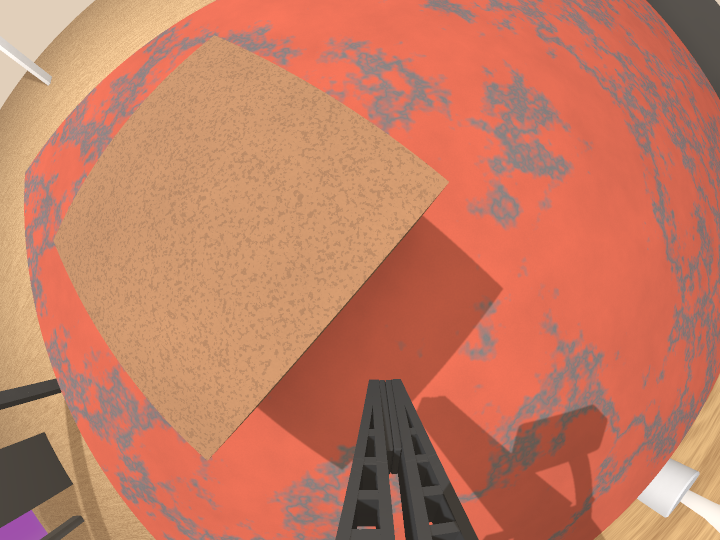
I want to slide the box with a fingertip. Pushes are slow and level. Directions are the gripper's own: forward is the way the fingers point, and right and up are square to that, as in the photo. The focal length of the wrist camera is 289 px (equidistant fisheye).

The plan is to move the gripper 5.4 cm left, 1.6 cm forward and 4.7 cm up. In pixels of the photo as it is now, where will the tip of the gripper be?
(250, 267)

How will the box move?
It slides along with almost no turn.
